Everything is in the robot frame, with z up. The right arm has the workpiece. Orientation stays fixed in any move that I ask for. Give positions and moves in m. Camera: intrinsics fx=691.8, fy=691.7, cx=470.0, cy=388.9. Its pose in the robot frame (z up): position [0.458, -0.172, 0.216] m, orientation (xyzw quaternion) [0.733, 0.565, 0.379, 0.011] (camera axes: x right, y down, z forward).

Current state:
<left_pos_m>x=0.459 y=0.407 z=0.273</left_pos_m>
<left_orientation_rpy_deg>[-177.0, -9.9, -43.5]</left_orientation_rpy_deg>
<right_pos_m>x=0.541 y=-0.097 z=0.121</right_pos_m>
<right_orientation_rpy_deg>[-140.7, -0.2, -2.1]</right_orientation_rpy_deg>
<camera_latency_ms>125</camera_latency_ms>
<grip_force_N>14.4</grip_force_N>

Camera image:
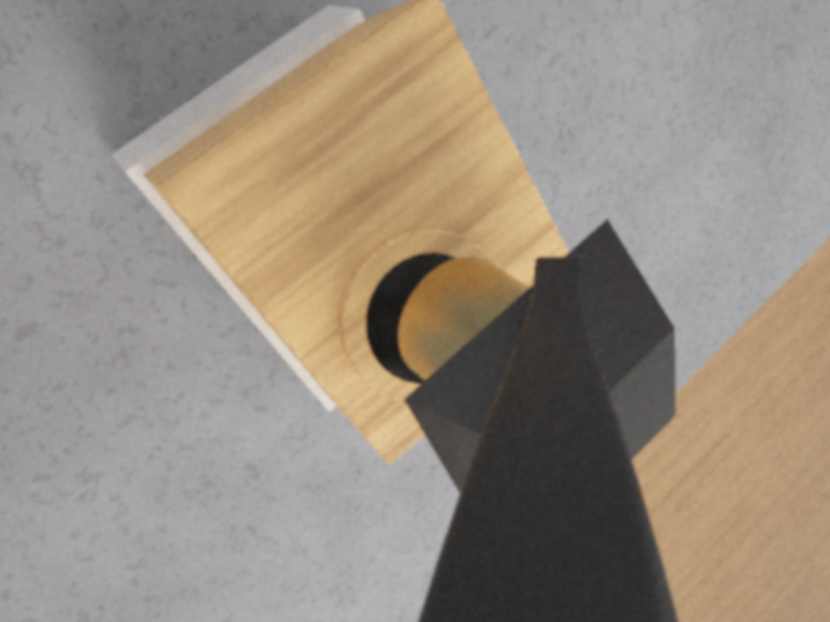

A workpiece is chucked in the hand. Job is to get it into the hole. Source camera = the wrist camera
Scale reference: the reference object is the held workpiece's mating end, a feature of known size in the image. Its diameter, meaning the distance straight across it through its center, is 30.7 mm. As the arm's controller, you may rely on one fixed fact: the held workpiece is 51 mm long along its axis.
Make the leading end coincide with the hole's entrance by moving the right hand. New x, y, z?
x=0.548 y=-0.096 z=0.109
